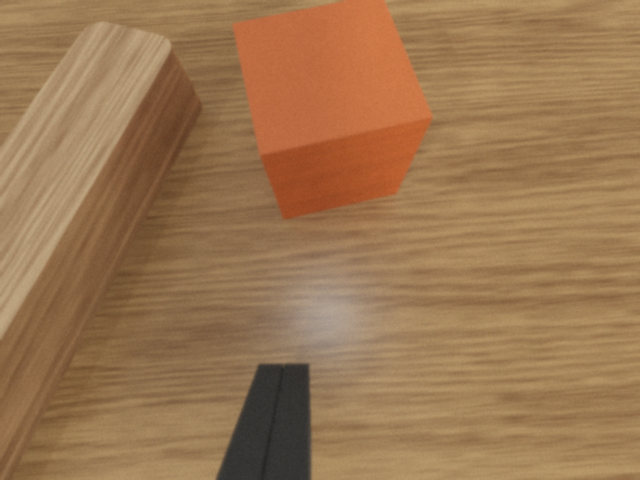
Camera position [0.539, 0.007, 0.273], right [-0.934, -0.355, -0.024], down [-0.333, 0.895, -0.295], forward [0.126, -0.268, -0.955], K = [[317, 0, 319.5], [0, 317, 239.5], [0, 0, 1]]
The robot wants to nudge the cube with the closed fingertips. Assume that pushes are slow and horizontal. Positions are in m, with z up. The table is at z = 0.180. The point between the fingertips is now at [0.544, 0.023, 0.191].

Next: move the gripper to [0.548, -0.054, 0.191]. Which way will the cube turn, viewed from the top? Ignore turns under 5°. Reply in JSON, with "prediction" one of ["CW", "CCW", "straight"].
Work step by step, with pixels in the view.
The push goes from [285, 395] to [372, 129].
In the view, it goes mostly up.
The center of mass is at [326, 121]. Projected to the push's height, it's at [326, 137].
The push's line passes right of the center of mass.
Pushing up, right of the center of mass, turns it counterclockwise.
Answer: {"prediction": "CCW"}
